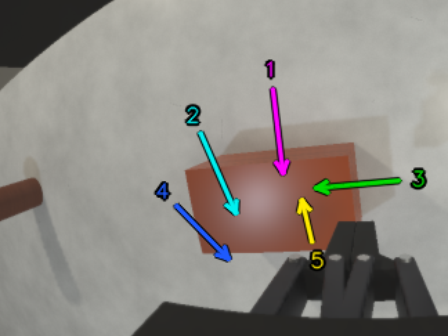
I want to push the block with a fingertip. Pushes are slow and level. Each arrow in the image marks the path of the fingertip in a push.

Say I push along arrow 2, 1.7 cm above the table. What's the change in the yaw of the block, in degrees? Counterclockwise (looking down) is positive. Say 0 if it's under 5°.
43
